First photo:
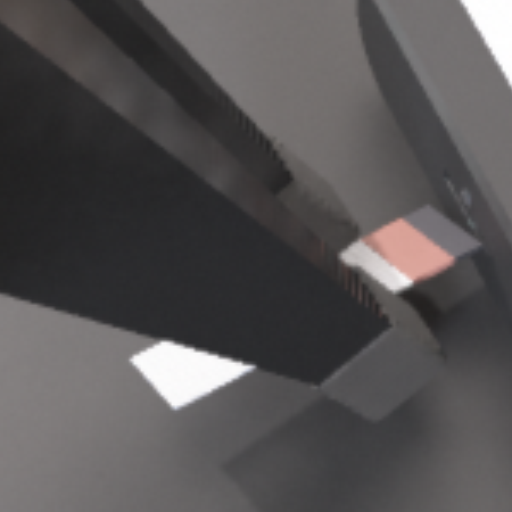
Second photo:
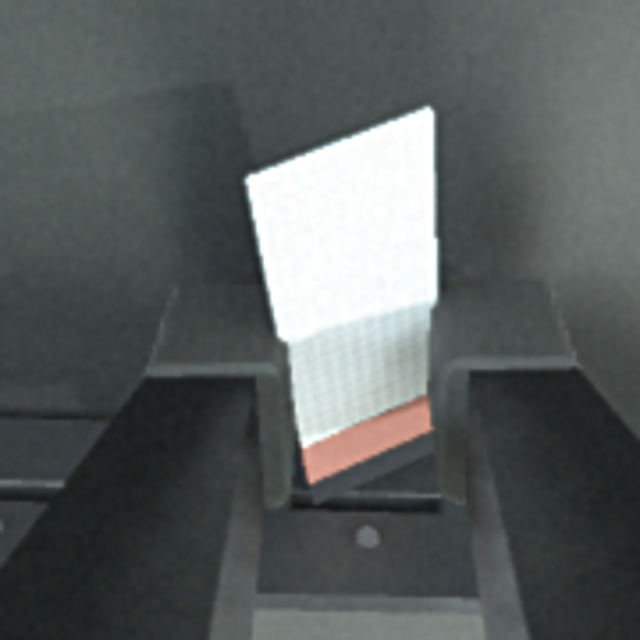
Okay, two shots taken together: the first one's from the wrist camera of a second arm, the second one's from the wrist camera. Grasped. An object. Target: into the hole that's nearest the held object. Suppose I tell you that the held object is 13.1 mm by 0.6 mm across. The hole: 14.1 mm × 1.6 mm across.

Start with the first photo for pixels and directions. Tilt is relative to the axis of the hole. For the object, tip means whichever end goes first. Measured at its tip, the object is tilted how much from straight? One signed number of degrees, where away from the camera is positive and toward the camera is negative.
+7°

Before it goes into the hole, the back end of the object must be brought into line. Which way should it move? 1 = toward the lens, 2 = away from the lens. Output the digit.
2

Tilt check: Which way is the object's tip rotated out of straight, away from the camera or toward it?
The tip is rotated 7° away from the camera.

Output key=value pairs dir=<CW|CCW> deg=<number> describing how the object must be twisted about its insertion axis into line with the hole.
dir=CW deg=24

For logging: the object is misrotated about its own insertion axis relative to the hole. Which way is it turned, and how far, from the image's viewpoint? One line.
counterclockwise 24 degrees

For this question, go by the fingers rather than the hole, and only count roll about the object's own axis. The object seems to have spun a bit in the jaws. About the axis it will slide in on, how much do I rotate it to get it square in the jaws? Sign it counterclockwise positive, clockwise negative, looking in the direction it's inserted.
-24°

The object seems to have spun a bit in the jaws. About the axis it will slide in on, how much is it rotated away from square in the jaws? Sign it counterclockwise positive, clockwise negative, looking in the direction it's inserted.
24°

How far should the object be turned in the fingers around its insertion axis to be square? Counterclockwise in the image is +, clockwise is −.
-24°

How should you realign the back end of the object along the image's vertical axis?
Tilt it up

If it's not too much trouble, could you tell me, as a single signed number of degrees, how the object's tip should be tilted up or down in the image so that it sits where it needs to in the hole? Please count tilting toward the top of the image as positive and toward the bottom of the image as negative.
-6°

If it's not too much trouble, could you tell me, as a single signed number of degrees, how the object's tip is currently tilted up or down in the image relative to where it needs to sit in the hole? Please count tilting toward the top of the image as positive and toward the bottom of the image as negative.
+6°

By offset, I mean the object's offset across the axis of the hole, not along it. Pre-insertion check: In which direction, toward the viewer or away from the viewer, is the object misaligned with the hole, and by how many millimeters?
Away from the viewer, 2.3 mm

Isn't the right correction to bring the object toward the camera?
Yes

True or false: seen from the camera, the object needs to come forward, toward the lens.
True
